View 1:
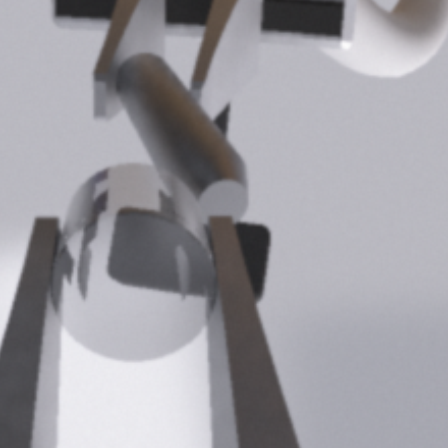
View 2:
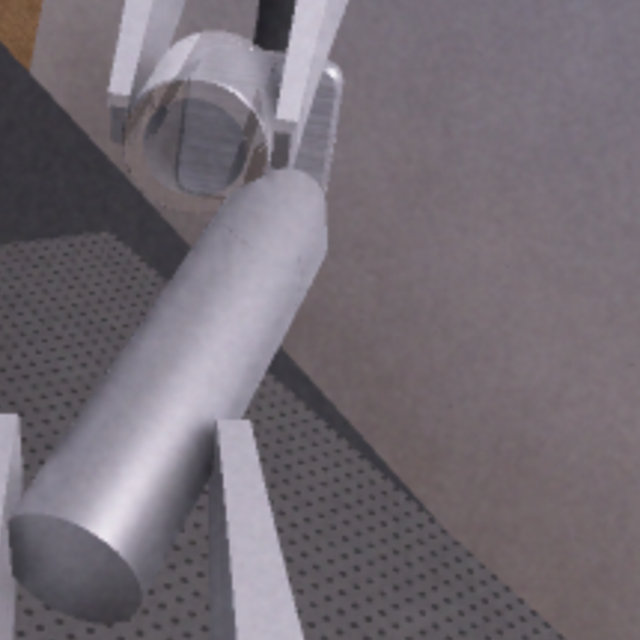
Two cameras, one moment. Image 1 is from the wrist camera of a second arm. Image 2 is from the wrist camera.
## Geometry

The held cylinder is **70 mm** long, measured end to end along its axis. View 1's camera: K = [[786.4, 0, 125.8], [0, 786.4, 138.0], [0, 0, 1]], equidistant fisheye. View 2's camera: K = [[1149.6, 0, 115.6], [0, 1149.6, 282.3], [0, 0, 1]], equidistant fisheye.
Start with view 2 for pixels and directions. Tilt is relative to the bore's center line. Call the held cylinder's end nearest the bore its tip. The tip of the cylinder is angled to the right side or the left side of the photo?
It is angled to the right side.
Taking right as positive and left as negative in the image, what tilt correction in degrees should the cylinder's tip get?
-9.2°
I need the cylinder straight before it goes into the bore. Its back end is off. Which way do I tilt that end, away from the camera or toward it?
Toward the camera.
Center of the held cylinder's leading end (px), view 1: (223, 204)
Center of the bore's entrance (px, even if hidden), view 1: (133, 228)
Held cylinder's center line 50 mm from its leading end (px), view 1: (160, 107)
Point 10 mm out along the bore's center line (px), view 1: (133, 208)
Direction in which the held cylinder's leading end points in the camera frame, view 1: [0.18, 0.38, -0.91]
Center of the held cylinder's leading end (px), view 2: (292, 198)
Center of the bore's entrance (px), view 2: (194, 148)
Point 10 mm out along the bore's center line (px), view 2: (182, 174)
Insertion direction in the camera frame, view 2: [0.23, -0.48, 0.85]
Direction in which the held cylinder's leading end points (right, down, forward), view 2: [0.41, -0.56, 0.72]
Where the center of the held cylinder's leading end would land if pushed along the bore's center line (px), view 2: (299, 165)
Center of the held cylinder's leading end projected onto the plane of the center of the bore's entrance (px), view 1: (231, 228)
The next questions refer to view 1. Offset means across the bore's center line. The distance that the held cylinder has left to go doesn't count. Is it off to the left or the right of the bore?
right
